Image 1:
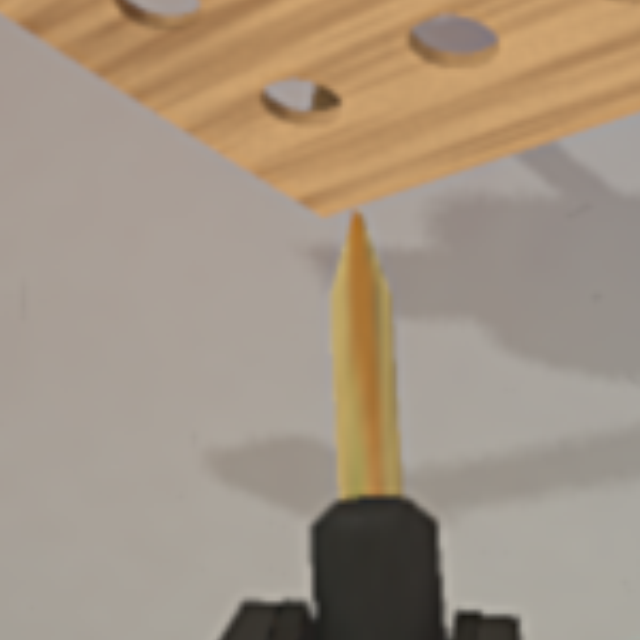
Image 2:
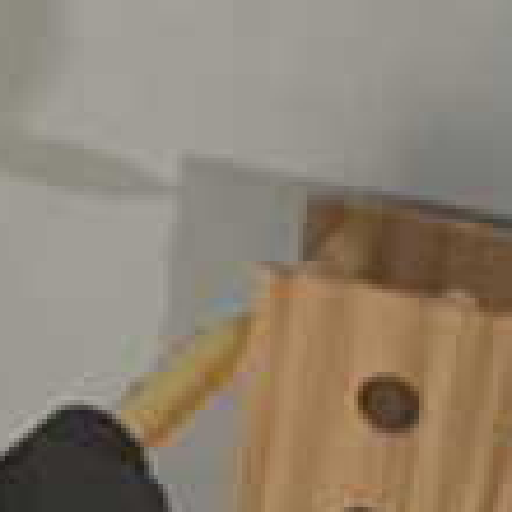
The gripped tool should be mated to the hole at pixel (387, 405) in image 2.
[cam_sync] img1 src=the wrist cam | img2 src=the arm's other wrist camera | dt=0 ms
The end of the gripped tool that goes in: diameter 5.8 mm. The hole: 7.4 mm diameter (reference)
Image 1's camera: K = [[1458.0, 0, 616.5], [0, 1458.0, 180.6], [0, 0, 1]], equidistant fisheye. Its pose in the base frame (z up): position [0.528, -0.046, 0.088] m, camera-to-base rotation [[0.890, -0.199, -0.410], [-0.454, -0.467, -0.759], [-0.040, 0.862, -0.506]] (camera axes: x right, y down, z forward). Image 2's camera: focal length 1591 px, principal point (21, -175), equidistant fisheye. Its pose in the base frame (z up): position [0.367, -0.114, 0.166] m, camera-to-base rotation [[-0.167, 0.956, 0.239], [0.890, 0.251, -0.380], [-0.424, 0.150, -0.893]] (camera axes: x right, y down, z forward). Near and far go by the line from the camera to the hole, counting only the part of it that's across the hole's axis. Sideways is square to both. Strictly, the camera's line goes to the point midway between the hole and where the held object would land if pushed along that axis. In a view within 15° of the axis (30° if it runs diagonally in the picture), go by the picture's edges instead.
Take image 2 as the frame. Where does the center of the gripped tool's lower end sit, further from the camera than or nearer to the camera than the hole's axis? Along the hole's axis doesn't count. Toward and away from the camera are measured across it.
nearer
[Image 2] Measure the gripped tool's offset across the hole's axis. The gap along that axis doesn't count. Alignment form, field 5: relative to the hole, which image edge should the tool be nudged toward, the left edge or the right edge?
Right edge
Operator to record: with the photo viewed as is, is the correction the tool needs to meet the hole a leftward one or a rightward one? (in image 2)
Rightward
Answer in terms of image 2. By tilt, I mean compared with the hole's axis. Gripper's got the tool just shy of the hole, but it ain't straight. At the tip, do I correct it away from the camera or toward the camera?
Away
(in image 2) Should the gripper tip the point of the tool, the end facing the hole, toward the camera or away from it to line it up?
Away from it
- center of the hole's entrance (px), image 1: (302, 103)
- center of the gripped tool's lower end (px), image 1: (357, 212)
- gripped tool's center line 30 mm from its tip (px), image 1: (373, 523)
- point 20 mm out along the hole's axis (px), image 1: (266, 314)
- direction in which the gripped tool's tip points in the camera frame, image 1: [-0.11, -0.90, 0.41]
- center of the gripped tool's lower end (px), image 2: (252, 315)
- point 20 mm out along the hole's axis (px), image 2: (338, 505)
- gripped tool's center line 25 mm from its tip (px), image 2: (126, 431)
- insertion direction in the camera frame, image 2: [0.42, -0.15, 0.89]
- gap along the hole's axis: 0.001 m
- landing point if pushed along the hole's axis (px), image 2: (255, 311)
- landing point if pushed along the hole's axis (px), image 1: (358, 202)
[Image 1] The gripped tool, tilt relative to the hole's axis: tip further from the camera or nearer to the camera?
nearer
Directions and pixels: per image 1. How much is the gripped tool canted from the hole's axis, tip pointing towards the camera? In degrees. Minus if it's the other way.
4
